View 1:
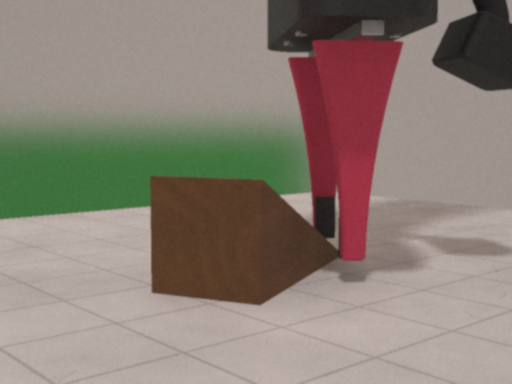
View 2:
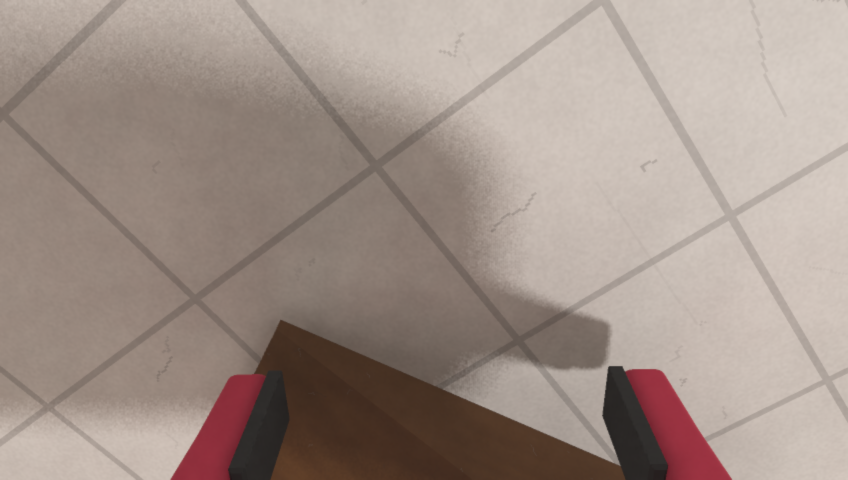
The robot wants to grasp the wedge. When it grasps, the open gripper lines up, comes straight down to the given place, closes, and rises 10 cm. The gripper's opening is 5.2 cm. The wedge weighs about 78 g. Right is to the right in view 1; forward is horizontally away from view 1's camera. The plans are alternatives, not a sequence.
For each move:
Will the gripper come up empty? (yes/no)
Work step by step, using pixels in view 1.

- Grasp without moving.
Open fingertips: (325, 238) and (349, 257)
Their height above the table: 1.0 cm
Way in: clear.
The fingers overlap it by 0.4 cm from their tips.
They meet a corner or a slope.
That's too steep for friction to hold.
Answer: yes

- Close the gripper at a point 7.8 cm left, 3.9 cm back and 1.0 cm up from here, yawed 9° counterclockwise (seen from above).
Open fingertips: (153, 230) and (169, 250)
Their height above the table: 2.0 cm
Way in: clear.
The fingers overlap it by 2.7 cm from their tips.
They meet a corner or a slope.
That's too steep for friction to hold.
Answer: yes
